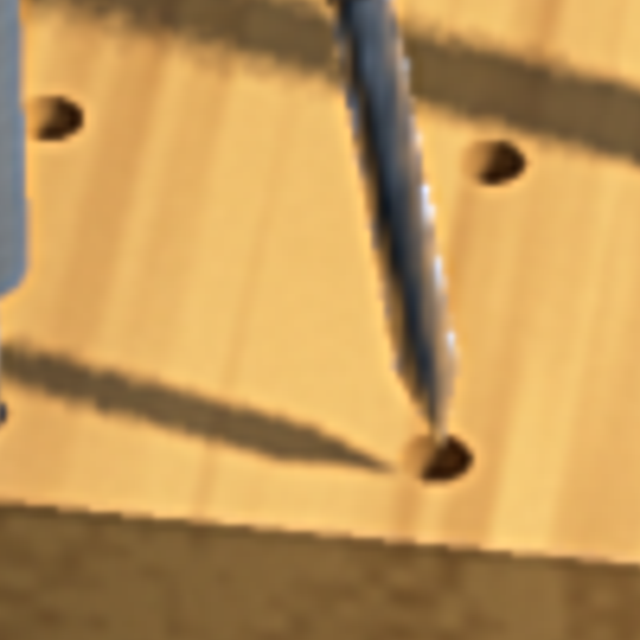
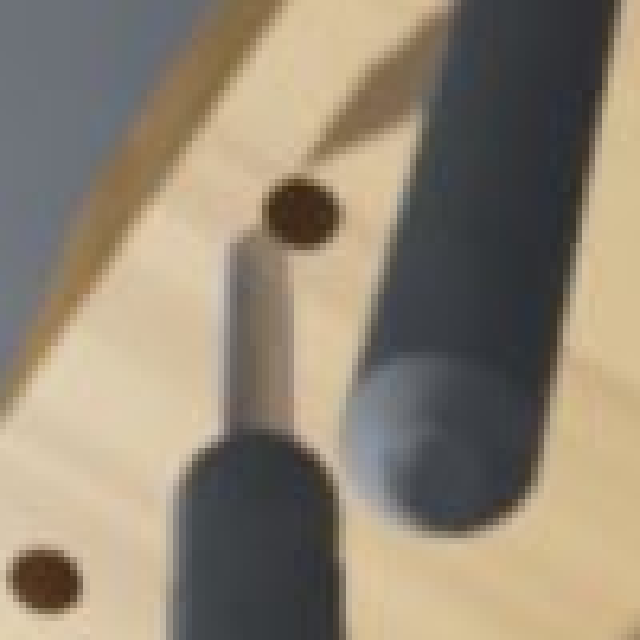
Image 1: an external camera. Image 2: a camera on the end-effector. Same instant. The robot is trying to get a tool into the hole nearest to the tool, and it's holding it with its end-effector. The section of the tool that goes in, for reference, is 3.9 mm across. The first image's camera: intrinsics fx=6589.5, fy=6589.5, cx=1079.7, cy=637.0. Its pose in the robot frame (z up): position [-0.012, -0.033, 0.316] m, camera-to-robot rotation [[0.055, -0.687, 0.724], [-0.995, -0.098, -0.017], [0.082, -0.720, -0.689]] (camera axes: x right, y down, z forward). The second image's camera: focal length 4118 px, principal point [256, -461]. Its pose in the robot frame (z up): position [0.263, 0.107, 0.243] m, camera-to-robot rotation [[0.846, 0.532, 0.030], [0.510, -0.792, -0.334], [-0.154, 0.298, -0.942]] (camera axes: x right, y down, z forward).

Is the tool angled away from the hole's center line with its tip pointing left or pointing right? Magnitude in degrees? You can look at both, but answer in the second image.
left, 7°
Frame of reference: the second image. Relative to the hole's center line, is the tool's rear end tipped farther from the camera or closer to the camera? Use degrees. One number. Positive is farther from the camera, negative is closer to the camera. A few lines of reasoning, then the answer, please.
Tip at [256, 228]
30 mm back along its center line: [256, 453]
If it were straight, that would be at [161, 508]
The difference has a component of 77.2 px closer to the camera
At about 17.9 px/mm, that's 77.2 / 17.9 = 4.3 mm
Its rear end leans asin(4.3 / 30) = 8° that way, so its tip points farther from the camera
=> -8
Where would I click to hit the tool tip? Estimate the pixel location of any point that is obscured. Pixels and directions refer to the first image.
[440, 441]
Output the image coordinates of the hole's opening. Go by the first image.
[435, 458]
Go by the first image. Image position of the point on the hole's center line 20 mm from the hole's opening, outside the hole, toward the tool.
[440, 214]
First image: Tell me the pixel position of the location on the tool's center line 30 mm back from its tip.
[367, 39]
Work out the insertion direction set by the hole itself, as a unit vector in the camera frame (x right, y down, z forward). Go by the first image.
[-0.08, 0.72, 0.69]
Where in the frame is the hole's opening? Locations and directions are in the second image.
[301, 214]
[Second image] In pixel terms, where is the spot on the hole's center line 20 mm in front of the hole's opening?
[246, 388]
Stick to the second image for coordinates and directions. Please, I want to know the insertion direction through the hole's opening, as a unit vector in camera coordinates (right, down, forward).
[0.15, -0.30, 0.94]
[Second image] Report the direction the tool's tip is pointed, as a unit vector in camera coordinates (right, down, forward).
[0.00, -0.20, 0.98]
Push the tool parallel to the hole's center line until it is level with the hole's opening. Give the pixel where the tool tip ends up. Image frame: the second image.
[265, 201]
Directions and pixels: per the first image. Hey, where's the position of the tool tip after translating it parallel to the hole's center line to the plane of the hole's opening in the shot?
[439, 481]
